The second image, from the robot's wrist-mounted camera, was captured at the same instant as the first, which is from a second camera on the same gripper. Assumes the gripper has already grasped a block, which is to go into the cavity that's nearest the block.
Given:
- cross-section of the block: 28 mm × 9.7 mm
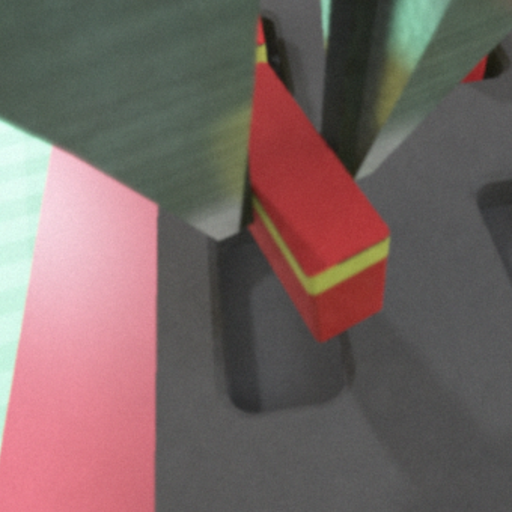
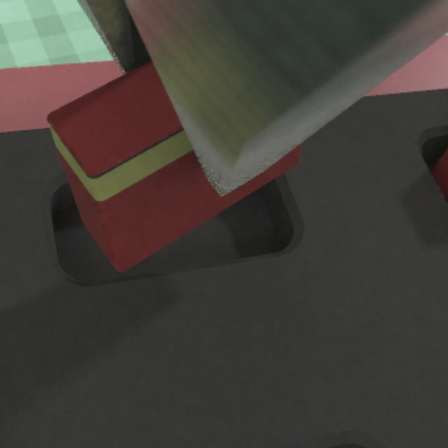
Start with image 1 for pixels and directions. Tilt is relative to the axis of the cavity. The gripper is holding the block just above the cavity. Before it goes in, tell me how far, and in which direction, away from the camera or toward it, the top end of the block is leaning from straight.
11 degrees, toward the camera
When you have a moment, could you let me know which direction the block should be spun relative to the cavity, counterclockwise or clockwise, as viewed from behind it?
Clockwise
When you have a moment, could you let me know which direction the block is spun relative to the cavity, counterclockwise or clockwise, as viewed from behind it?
Counterclockwise
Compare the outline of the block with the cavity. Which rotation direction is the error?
Counterclockwise
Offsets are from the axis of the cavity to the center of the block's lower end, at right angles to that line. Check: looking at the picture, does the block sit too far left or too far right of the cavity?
Too far right
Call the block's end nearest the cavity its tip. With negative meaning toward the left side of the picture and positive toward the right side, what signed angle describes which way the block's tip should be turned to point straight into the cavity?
-2°
